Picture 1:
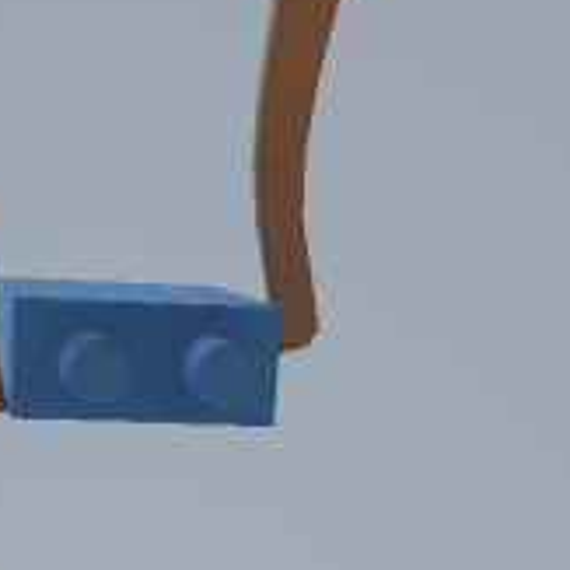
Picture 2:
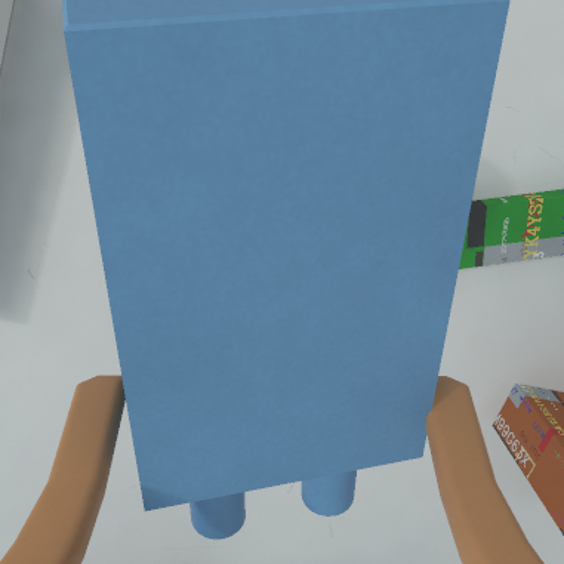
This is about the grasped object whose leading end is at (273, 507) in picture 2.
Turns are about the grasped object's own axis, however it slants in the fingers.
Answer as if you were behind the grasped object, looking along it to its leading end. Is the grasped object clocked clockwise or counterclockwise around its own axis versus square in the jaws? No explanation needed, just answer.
counterclockwise
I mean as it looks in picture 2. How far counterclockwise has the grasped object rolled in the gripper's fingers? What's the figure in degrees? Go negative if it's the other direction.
+14
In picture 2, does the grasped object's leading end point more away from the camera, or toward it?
away
